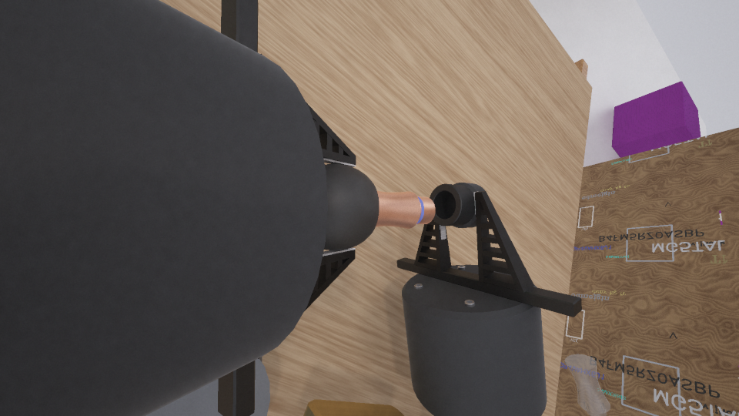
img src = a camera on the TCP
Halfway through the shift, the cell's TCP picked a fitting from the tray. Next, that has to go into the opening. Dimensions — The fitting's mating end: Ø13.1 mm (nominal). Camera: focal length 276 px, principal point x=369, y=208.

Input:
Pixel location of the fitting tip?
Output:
x=425, y=210

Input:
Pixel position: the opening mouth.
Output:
x=443, y=205

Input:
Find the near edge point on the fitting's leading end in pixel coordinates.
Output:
x=435, y=210

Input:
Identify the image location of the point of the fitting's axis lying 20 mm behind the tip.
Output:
x=392, y=209

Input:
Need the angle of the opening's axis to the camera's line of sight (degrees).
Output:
40.1

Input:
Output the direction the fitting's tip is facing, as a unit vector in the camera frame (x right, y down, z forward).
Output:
[0.85, 0.03, 0.53]

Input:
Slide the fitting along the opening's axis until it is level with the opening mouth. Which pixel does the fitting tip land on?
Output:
x=450, y=210

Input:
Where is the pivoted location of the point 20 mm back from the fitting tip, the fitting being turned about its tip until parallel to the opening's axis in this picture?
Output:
x=393, y=210

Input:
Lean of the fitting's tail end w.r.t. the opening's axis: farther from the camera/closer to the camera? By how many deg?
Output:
3.0° farther

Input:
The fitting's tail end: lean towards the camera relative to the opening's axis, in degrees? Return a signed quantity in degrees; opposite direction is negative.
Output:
-3.0

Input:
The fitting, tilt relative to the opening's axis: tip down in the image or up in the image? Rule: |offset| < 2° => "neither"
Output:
neither

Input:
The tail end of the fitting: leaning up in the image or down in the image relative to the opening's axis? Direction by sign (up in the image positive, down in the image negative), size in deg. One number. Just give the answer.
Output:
+1.5

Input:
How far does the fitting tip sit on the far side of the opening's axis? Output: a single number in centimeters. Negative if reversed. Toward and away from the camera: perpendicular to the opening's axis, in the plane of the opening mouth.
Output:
-0.46

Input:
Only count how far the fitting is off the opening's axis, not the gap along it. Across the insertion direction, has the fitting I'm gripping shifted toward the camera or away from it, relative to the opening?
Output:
It has shifted toward the camera.
